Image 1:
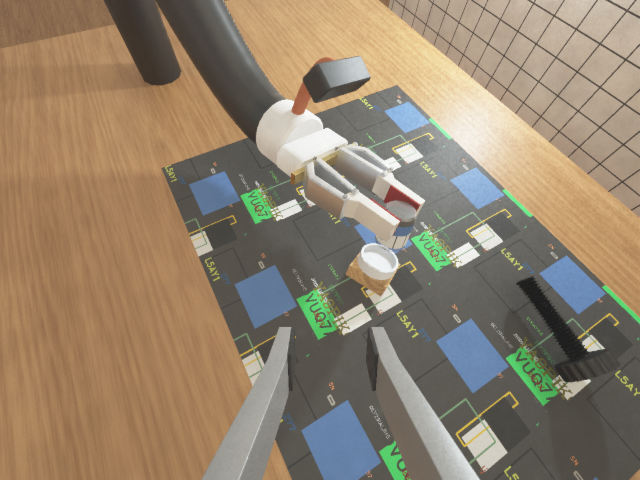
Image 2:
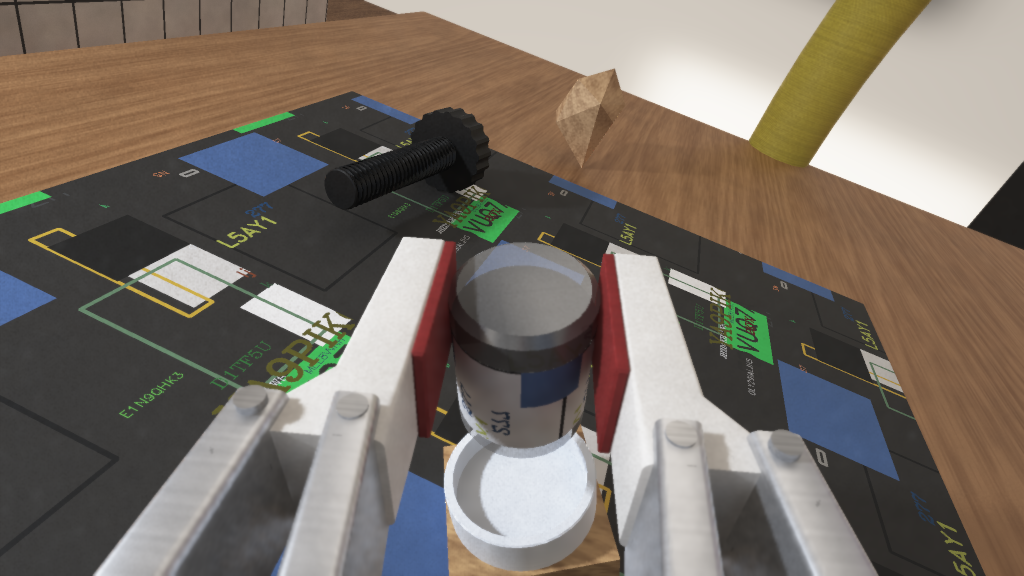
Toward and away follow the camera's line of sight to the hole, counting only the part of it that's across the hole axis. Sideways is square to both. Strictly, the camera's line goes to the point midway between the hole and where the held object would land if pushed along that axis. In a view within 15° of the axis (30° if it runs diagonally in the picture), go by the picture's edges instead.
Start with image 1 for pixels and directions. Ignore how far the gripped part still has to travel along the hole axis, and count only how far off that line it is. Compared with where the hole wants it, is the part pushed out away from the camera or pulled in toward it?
Pulled in
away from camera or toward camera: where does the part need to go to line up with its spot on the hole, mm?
away from camera, 3 mm
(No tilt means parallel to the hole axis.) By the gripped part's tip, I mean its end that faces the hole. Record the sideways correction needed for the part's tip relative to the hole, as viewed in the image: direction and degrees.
Left, 7°
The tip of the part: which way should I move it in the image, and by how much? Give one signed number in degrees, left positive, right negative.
7°
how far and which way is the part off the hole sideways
1 mm right
